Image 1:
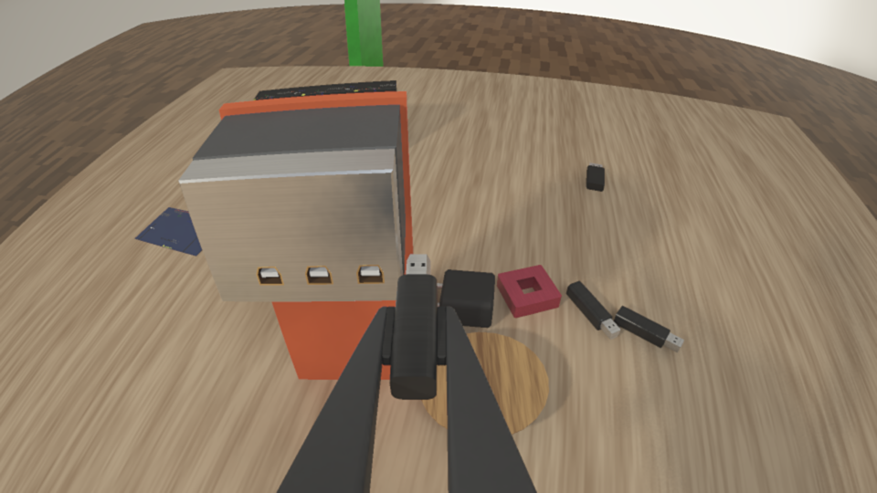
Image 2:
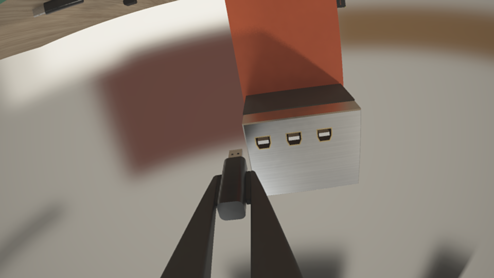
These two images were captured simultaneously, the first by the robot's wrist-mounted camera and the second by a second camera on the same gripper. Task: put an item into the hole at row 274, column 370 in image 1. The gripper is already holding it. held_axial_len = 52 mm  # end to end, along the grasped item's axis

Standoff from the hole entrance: 0.3 mm
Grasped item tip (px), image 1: x=418, y=261
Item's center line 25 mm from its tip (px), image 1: x=416, y=315
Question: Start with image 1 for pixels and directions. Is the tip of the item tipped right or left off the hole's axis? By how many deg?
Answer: 2.0° right
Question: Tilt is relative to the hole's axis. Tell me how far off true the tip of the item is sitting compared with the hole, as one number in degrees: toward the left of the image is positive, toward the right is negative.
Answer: -2.0°
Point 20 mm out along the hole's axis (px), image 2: x=263, y=160
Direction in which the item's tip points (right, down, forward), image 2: [0.02, -0.44, 0.90]
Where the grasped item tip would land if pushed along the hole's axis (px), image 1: x=418, y=261
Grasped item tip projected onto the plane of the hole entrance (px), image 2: x=236, y=154
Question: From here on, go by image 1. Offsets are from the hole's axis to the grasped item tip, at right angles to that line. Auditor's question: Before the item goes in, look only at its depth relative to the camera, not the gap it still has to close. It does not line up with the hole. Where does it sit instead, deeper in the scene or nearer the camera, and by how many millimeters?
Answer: Nearer the camera, 7.3 mm
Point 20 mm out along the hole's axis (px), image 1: x=365, y=316
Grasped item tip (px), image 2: x=236, y=154
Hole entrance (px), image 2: x=263, y=142
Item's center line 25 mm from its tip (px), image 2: x=234, y=178
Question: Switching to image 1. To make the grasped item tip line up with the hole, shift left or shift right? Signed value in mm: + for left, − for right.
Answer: 16.6
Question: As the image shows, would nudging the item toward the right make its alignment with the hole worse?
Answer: Yes
